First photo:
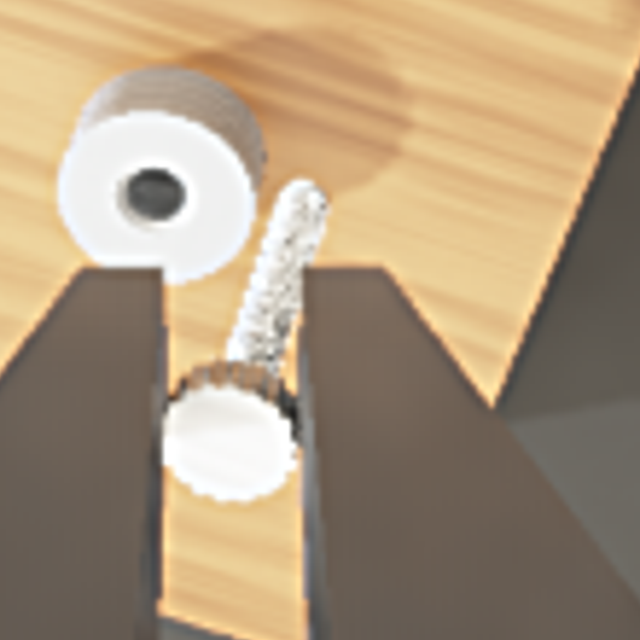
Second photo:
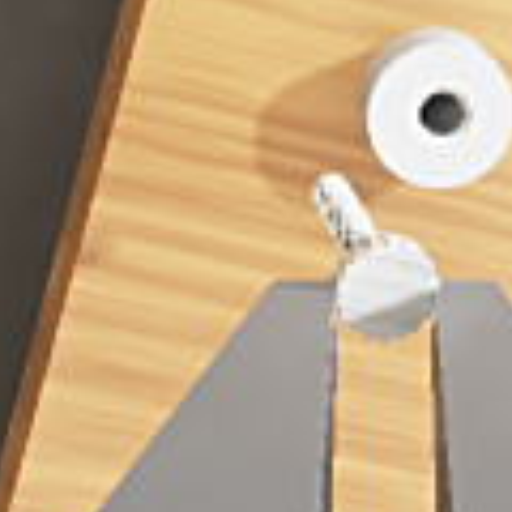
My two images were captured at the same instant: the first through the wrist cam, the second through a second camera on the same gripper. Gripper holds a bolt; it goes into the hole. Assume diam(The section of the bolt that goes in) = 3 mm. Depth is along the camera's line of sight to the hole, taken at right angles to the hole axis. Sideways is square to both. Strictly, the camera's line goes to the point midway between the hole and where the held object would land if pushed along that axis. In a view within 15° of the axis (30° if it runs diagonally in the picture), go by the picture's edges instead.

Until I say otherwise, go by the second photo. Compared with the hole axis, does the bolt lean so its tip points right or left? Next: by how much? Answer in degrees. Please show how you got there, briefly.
Tip at (330, 192)
20 mm back along its center line: (376, 272)
If it were straight, that would be at (362, 272)
The difference has a component of 12.1 px right
At about 14.13 px/mm, that's 12.1 / 14.13 = 0.9 mm
Its tail end leans asin(0.9 / 20) = 3° that way, so its tip points left
Final answer: 3 degrees left
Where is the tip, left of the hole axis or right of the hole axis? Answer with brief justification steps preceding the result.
Tip at (330, 192), hole at (442, 116)
Gap along the axis ≈ 6.1 mm
Pushed straight in, it lands at (321, 171)
Its miss has a component of 132.1 px left
Scale that way ≈ 12.0 px/mm
Offset = 132.1 / 12.0 = 11.0 mm
Final answer: Left
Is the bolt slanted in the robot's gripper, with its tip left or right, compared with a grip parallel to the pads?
Left
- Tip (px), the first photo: (305, 201)
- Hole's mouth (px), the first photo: (155, 199)
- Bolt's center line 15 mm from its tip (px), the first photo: (260, 341)
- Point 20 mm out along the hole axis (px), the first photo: (96, 382)
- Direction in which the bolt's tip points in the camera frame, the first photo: [0.19, -0.46, 0.87]
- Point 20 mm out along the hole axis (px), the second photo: (487, 183)
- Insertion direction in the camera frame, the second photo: [-0.14, -0.25, 0.96]
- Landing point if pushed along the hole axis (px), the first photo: (317, 150)
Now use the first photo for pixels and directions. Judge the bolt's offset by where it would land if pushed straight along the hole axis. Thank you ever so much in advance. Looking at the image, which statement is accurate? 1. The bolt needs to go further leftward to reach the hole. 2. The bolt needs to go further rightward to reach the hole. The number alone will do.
1
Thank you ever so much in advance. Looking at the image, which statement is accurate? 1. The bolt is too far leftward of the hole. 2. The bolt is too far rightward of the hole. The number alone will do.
2
